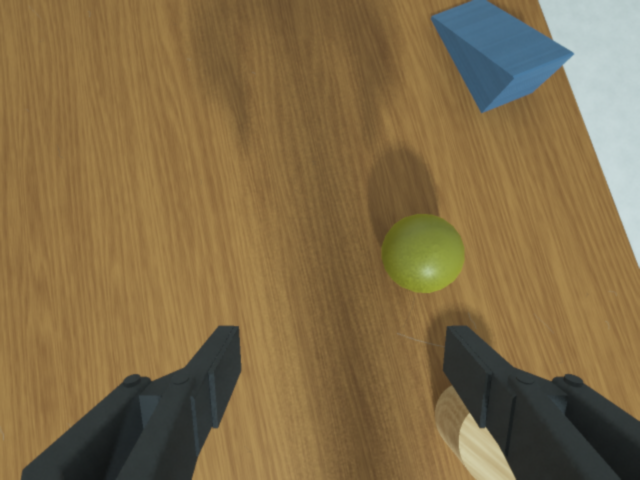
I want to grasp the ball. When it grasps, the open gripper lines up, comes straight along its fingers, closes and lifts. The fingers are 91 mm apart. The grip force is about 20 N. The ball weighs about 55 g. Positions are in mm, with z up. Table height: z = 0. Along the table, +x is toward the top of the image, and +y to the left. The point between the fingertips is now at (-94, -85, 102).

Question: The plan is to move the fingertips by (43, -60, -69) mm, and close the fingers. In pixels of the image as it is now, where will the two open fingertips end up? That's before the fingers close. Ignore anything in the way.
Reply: (355, 263) and (486, 263)

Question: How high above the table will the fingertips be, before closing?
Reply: 33 mm

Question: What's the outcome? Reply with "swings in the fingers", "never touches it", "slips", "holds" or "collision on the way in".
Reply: holds

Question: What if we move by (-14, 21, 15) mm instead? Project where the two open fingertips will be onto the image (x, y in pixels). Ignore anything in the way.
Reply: (176, 392) and (409, 392)

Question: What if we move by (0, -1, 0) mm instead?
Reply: (243, 348) and (446, 348)
